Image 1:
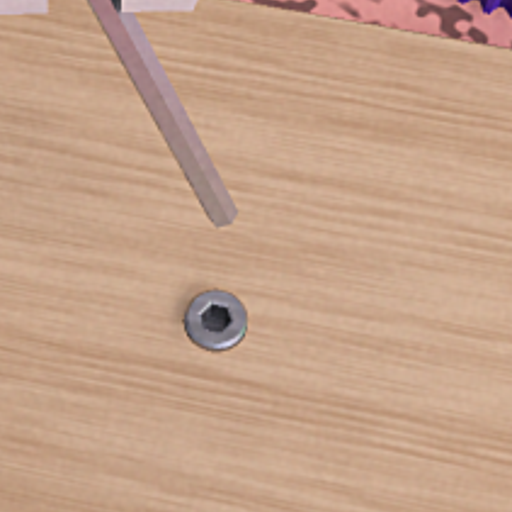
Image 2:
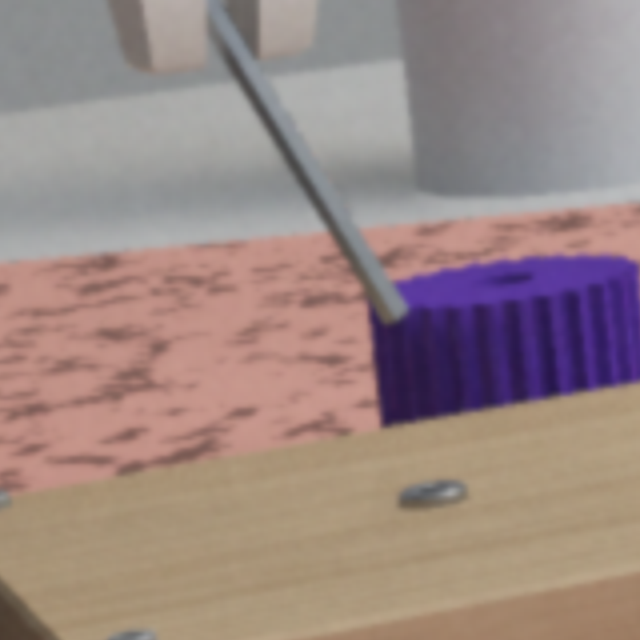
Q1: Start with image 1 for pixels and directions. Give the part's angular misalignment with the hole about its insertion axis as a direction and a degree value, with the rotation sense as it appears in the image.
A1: anticlockwise 14 deg
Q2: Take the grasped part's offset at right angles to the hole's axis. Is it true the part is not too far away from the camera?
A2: No
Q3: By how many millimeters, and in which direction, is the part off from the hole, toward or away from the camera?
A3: 3.3 mm away from the camera
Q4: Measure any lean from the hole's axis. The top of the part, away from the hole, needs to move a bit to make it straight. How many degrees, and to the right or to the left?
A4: 23° to the right
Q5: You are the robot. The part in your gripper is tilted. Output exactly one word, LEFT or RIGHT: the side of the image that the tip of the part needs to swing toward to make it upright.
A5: LEFT
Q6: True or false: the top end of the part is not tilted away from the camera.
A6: False
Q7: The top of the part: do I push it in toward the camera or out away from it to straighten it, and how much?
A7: In toward the camera, 7 degrees
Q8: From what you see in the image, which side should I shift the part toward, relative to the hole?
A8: The right
